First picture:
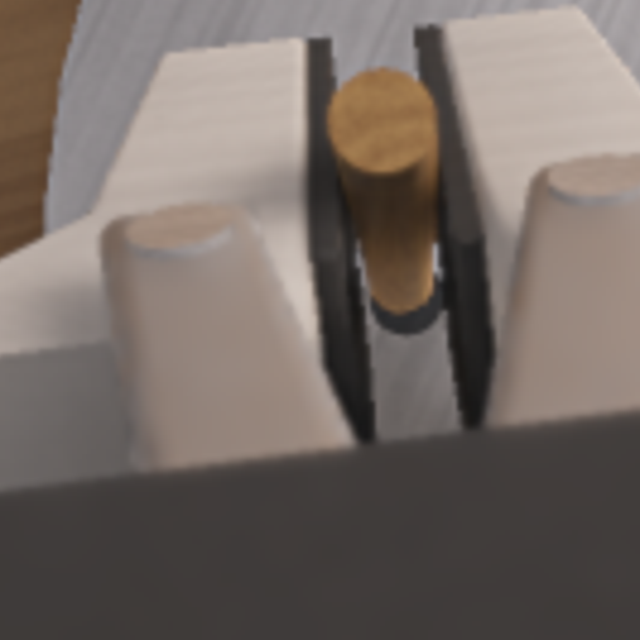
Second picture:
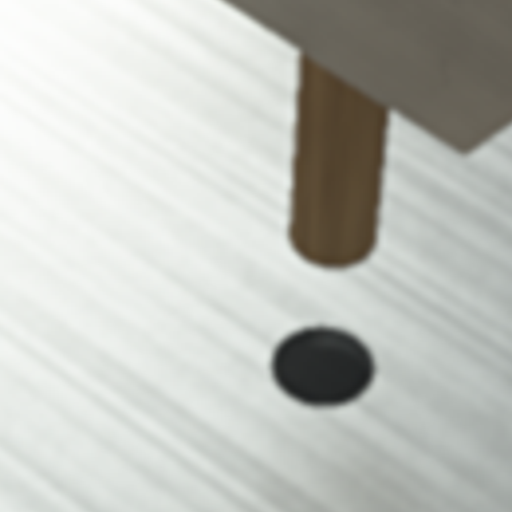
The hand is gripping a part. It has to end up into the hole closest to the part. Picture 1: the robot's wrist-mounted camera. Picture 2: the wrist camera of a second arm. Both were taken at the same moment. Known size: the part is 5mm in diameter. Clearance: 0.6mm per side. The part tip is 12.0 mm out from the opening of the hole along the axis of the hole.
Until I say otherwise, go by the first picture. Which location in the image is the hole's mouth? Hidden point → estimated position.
[406, 298]
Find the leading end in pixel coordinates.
[400, 279]
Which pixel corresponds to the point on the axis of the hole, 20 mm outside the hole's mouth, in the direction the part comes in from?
[403, 264]
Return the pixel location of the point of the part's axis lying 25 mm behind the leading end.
[394, 228]
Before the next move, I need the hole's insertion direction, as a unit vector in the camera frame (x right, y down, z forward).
[-0.03, 0.25, 0.97]
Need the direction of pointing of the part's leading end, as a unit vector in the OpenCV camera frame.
[-0.03, 0.25, 0.97]
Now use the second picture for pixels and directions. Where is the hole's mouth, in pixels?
[322, 366]
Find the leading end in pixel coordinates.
[332, 235]
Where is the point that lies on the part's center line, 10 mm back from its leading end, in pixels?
[342, 109]
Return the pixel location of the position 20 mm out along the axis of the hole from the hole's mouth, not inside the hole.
[341, 131]
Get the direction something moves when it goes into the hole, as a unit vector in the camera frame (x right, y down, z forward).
[0.00, 0.64, 0.76]
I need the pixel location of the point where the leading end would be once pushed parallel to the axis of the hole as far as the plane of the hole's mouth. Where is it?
[322, 370]
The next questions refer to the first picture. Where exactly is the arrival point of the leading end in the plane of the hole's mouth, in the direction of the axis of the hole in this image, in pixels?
[403, 298]
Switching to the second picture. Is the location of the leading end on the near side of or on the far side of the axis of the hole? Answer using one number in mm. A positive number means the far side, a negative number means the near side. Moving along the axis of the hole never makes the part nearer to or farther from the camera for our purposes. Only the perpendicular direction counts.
0
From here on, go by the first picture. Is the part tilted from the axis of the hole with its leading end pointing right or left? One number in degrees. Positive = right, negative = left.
0
